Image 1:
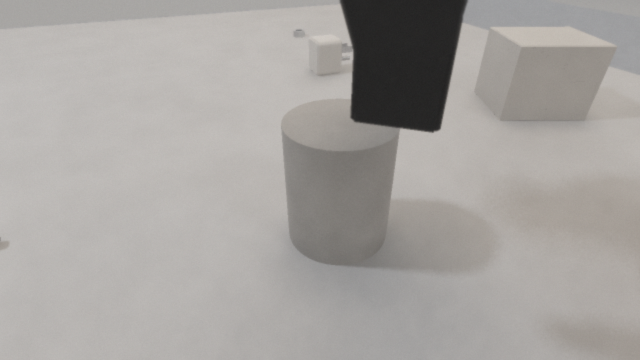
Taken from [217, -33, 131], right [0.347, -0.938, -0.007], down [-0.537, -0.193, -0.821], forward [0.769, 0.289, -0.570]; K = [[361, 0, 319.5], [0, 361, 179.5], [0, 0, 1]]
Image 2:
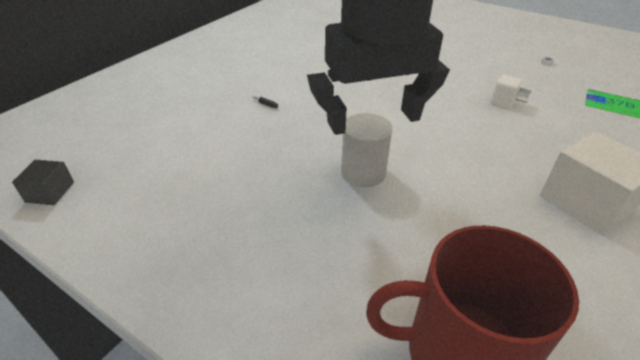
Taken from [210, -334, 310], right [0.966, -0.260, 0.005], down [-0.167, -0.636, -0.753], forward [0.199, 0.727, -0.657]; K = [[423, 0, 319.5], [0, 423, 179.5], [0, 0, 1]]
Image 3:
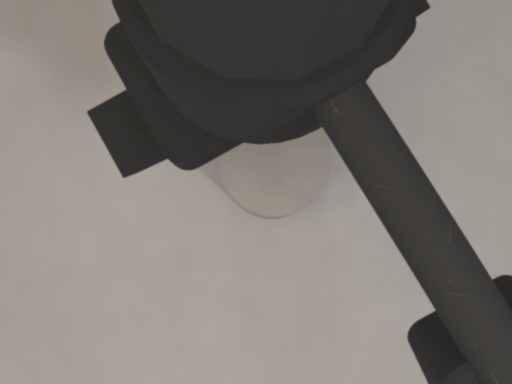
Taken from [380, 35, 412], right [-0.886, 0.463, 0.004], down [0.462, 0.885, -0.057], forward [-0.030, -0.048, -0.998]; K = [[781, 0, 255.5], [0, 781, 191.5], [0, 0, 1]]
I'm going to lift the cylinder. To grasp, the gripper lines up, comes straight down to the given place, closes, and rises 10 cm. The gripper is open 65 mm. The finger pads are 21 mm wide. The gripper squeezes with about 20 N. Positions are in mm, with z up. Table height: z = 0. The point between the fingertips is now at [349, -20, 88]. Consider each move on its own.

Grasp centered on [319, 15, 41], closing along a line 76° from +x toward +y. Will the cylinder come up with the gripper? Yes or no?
No

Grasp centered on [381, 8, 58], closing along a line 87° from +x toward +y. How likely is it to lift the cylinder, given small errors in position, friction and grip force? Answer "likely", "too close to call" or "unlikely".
too close to call

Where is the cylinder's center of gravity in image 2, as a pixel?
[365, 150]

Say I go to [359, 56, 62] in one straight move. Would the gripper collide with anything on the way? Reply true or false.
false

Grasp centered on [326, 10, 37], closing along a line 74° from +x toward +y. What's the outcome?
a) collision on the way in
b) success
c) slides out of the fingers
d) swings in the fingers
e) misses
c

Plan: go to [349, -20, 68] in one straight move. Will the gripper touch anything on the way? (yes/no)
no
